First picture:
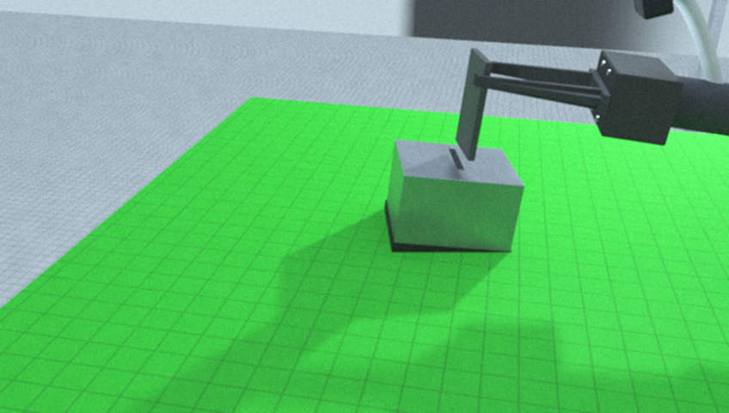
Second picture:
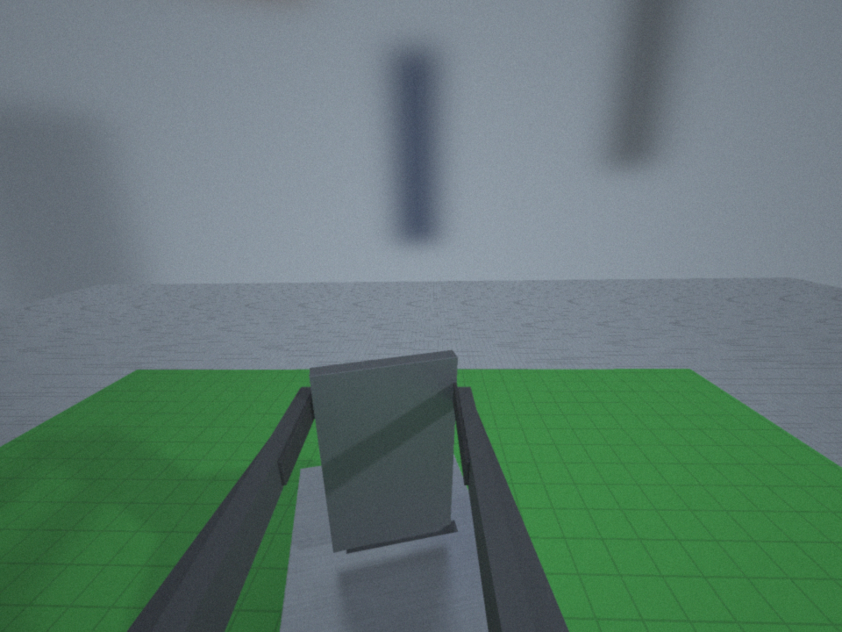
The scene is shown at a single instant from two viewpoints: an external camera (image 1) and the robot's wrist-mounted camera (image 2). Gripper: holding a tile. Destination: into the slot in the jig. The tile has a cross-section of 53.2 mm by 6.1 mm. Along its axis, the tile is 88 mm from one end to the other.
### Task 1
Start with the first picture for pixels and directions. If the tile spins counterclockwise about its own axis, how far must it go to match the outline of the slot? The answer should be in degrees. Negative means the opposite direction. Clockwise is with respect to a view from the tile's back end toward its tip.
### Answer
-3
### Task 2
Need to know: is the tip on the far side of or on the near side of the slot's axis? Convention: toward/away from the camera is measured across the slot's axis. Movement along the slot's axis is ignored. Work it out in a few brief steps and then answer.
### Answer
The first picture: tip at [464, 150], slot at [456, 158]
The second picture: tip at [392, 532], slot at [402, 536]
Let g be the gap along the axis, d the offset away from the first picture's camera, and s the offset to the right in the first picture
s ≈ 6.2 mm
In the first picture it looks 8.9 mm out along the axis: 0.94 g + 0.34 d = 8.9
In the second picture it looks -4.4 mm across the axis (right is positive): 1.0 d - 0.09 s = -4.4
Solving: g = 10.9 mm, d = -3.8 mm
So: near side
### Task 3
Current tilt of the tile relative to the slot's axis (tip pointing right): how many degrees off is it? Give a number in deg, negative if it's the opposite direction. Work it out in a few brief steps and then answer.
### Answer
Tip at [464, 150]
50 mm back along its center line: [473, 97]
If it were straight, that would be at [473, 97]
The difference has a component of 0.0 px left
At about 1.13 px/mm, that's 0.0 / 1.13 = 0.0 mm
Its back end leans asin(0.0 / 50) = 0° that way
So: 0
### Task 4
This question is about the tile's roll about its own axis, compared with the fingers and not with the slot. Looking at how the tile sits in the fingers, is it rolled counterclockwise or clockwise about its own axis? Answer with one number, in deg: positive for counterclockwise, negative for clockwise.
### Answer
15
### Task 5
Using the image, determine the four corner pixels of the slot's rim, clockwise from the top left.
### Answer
[448, 148], [455, 148], [464, 169], [457, 169]
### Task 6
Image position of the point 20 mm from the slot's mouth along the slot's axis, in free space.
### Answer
[459, 138]
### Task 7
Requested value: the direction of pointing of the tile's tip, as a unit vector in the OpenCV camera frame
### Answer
[-0.11, 0.90, 0.41]
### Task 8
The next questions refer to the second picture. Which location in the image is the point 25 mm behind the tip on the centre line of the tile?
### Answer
[391, 491]
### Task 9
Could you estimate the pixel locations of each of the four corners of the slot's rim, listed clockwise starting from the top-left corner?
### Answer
[345, 540], [454, 519], [458, 531], [345, 554]
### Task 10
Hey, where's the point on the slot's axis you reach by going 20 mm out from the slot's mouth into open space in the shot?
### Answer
[401, 505]
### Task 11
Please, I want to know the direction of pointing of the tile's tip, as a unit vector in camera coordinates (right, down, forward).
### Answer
[0.00, 0.92, 0.38]
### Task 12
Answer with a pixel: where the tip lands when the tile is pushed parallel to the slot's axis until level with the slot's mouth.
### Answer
[393, 548]
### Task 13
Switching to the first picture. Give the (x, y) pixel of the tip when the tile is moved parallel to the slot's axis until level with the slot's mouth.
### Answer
[462, 161]
